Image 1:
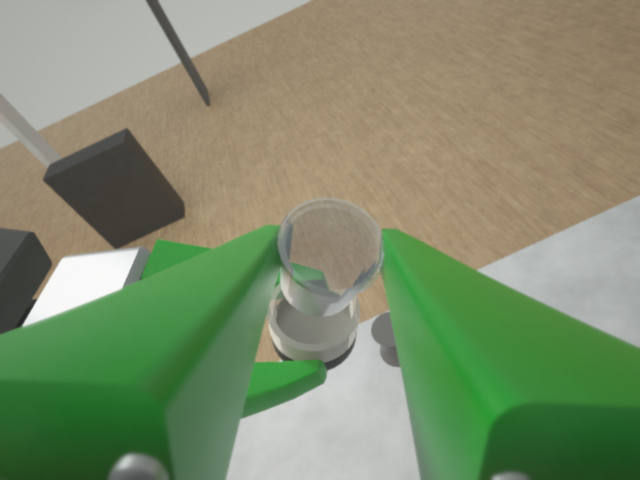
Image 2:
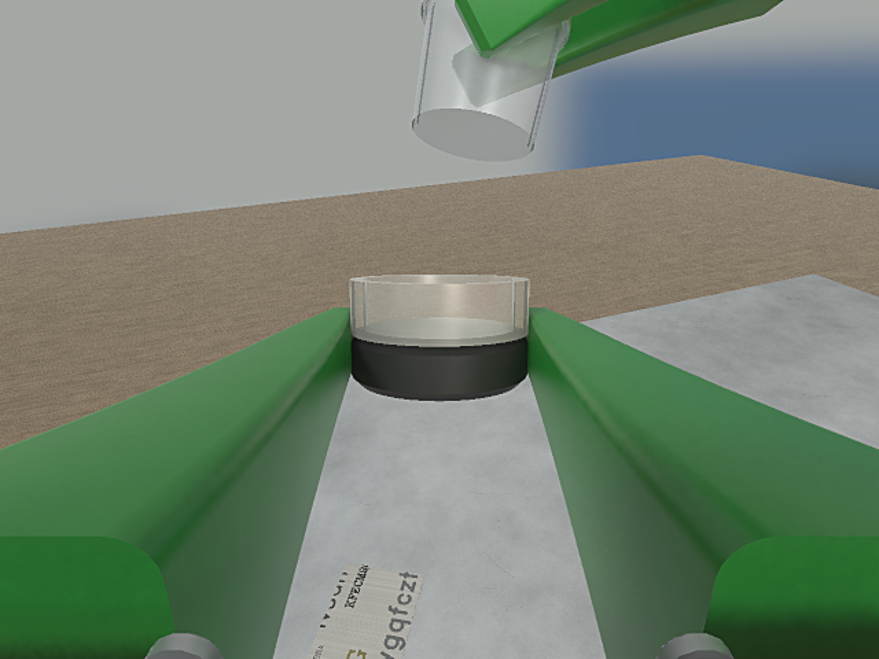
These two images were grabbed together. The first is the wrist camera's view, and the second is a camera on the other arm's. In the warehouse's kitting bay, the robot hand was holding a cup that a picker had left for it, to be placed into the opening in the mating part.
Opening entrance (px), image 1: (313, 307)
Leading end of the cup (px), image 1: (318, 279)
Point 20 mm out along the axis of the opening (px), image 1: (312, 281)
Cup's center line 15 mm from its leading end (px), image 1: (325, 261)
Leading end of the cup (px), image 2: (472, 137)
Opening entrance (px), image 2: (439, 278)
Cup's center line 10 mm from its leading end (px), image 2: (480, 95)
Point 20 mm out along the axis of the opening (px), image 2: (439, 190)
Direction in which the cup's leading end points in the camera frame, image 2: [-0.19, 0.98, -0.03]
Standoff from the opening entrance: 31.9 mm
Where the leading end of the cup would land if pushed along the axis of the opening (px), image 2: (471, 278)
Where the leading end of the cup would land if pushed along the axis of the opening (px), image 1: (318, 323)
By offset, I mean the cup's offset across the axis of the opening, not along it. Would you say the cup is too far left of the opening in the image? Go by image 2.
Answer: No
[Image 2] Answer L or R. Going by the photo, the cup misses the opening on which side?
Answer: R
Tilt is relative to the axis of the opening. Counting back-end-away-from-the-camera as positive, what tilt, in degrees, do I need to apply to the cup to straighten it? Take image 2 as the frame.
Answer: -11 degrees
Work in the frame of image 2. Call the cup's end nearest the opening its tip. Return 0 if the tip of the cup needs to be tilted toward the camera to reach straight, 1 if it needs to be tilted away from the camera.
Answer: 1
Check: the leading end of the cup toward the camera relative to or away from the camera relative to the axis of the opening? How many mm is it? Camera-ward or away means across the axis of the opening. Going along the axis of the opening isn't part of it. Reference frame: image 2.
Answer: 2.8 mm away
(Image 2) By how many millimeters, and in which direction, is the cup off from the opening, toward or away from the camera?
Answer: 2.8 mm away from the camera
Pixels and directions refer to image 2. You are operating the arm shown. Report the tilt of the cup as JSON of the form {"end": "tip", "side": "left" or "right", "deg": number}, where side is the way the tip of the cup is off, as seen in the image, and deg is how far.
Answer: {"end": "tip", "side": "left", "deg": 11}
